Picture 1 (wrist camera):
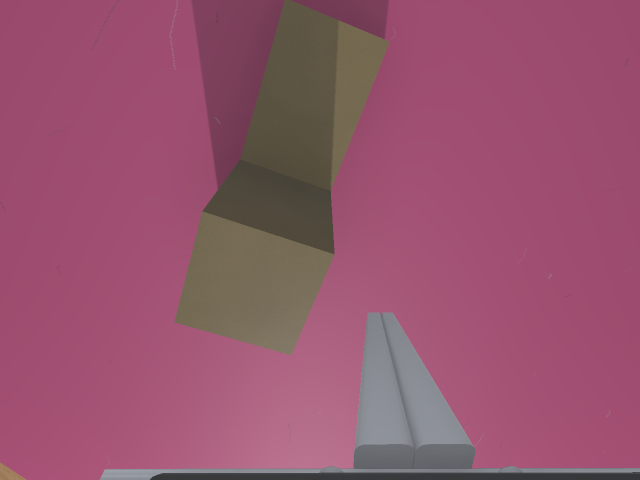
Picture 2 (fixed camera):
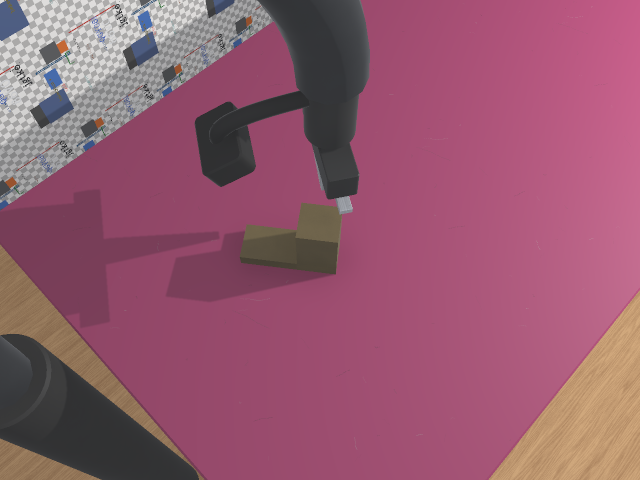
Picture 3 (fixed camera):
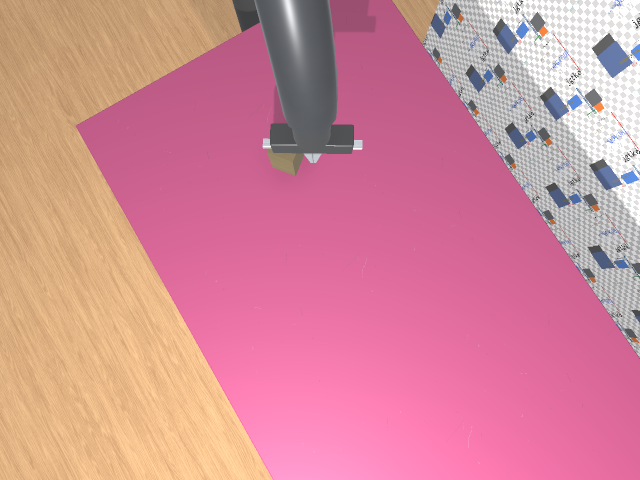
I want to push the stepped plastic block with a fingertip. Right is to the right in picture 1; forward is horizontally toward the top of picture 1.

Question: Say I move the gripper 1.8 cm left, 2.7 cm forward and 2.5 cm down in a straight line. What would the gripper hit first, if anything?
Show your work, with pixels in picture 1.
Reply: Path of the gripper's tip: (378, 329) to (325, 224)
Height above the table: 6.7 cm to 4.1 cm
After 2.5 cm, a finger hits the stepped plastic block at (324, 275).
Answer: The stepped plastic block
